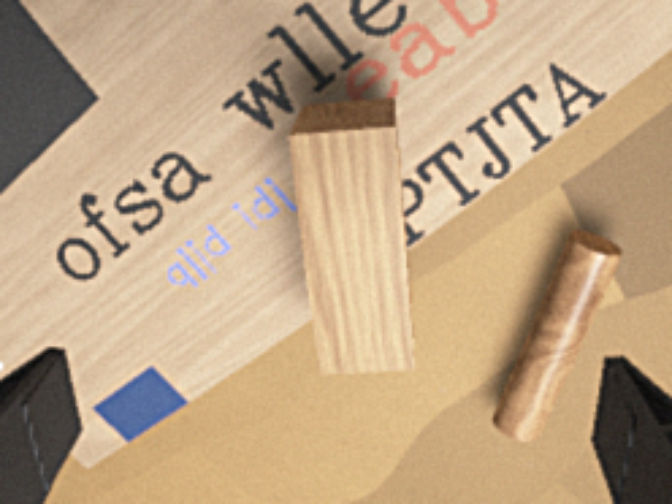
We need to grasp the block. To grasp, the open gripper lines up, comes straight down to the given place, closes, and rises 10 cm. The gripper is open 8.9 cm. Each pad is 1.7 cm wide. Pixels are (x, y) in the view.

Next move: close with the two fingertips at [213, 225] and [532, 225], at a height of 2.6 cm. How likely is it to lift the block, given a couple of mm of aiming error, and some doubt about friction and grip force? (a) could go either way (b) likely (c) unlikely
b
